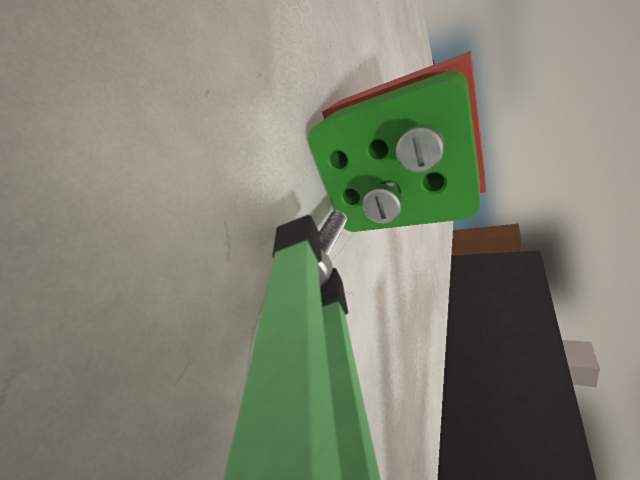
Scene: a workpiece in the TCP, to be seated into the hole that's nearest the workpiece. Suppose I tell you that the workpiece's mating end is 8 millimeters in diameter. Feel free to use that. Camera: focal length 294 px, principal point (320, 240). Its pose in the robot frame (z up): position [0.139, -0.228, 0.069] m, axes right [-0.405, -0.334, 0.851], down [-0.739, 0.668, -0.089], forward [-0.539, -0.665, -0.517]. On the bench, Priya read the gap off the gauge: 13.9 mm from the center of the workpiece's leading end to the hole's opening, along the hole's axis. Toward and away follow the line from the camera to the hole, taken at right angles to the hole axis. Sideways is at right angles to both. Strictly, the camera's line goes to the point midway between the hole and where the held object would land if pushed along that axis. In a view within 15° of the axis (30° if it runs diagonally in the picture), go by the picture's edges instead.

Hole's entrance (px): (350, 197)
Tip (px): (338, 217)
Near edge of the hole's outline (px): (355, 191)
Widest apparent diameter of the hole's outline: 18 px
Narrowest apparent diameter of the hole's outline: 15 px
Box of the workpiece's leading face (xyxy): [330, 210, 347, 225]
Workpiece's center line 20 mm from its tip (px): (323, 243)
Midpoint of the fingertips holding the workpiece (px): (311, 256)
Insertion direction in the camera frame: [0.39, -0.55, 0.74]
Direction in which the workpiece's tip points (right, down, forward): [0.34, -0.55, 0.76]
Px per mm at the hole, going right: 2.1
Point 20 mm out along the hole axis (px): (335, 219)
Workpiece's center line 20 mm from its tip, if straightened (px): (320, 243)
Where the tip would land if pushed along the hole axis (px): (348, 203)
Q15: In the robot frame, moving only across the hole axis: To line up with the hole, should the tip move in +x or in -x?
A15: +x
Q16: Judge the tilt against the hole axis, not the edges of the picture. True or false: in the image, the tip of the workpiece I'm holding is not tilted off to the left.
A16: False
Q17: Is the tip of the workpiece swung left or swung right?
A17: It's swung left.
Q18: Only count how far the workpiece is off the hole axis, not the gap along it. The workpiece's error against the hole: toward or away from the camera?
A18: Away
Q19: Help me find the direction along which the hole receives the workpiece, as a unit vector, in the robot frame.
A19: [-0.14, -0.99, 0.00]
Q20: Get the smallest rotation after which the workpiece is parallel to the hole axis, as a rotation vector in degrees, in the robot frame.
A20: [-3, 0, 0]
